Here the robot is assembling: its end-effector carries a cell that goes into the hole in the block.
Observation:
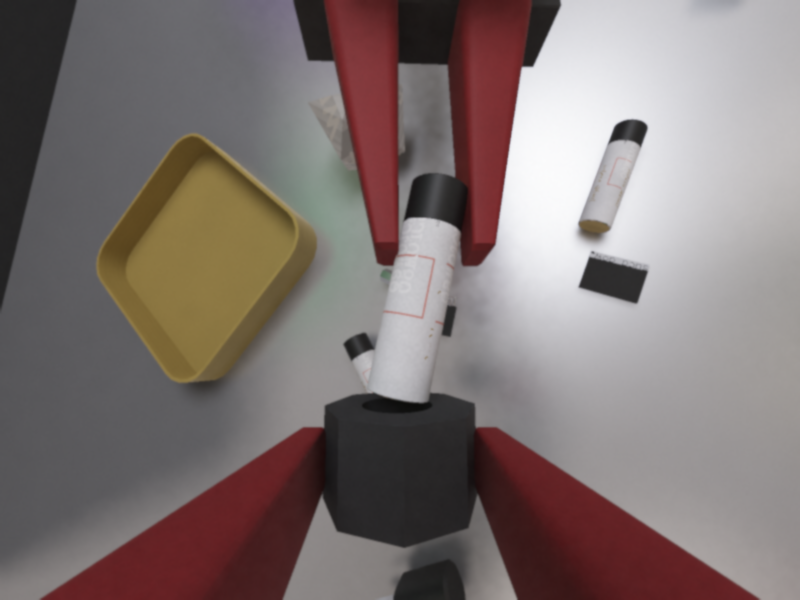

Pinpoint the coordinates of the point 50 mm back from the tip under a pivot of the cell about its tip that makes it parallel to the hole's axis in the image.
(396,227)
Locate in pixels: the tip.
(397,394)
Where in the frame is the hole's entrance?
(397,404)
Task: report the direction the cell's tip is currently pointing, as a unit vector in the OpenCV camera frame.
[-0.21, 0.97, -0.12]
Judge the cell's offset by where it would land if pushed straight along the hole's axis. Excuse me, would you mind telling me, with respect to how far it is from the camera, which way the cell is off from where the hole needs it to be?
Too far from the camera
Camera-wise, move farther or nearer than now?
Nearer
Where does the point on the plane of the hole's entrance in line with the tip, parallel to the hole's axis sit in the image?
(397,402)
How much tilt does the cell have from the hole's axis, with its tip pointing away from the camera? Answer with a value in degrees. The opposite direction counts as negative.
-1
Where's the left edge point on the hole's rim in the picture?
(361,404)
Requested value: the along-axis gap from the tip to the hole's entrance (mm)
2.2 mm
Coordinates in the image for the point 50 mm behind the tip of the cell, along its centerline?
(430,232)
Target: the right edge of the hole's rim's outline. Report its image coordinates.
(432,404)
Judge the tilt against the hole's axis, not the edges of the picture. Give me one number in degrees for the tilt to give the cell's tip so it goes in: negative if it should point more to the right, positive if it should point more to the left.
-12°
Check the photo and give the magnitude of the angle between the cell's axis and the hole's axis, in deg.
12 degrees
